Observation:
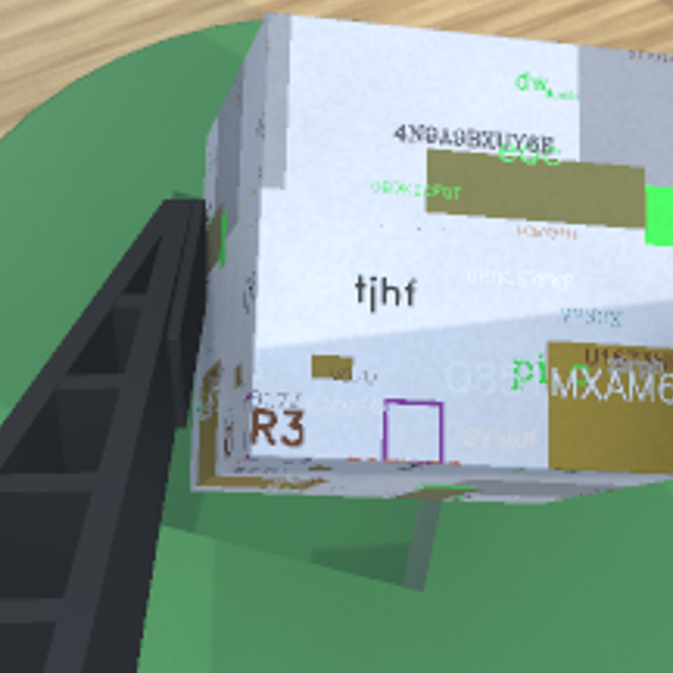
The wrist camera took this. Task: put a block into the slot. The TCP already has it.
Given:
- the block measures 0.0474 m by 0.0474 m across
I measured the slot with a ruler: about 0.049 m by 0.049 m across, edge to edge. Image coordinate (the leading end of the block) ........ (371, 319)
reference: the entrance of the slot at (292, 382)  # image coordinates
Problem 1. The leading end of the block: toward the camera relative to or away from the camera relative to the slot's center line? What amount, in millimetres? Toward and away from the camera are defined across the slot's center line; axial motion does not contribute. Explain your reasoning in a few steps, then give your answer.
Leading end at (371, 319), slot at (292, 382)
Gap along the axis ≈ 16.9 mm
Pushed straight in, it lands at (356, 360)
Its miss has a component of 41.3 px away from the camera
Scale that way ≈ 6.57 px/mm
Offset = 41.3 / 6.57 = 6.3 mm
Answer: 6.3 mm away
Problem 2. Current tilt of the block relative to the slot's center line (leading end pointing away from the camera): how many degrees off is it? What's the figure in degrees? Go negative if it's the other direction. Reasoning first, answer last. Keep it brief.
Leading end at (371, 319)
30 mm back along its center line: (431, 276)
If it were straight, that would be at (405, 231)
The difference has a component of 31.6 px toward the camera
At about 7.68 px/mm, that's 31.6 / 7.68 = 4.1 mm
Its rear end leans asin(4.1 / 30) = 8° that way, so its leading end points away from the camera
Answer: 8
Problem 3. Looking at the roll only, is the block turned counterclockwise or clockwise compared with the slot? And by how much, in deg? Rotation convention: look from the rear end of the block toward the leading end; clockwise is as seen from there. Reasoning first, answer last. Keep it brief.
Across its leading end, its midline runs from (368, 497) to (375, 152)
Matched to the slot, that would run from (328, 490) to (412, 159)
So it's rolled about 13° counterclockwise
Answer: 13° counterclockwise
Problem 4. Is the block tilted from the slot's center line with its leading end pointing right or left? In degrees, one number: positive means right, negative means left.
-9
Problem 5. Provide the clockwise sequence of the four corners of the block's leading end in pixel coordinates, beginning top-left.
(206, 137), (536, 166), (539, 503), (189, 490)
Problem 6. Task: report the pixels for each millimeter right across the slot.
7.0
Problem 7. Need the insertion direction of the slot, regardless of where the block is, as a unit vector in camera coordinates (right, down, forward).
[-0.13, 0.43, 0.89]
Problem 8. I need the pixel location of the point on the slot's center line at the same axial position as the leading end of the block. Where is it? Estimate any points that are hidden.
(304, 342)
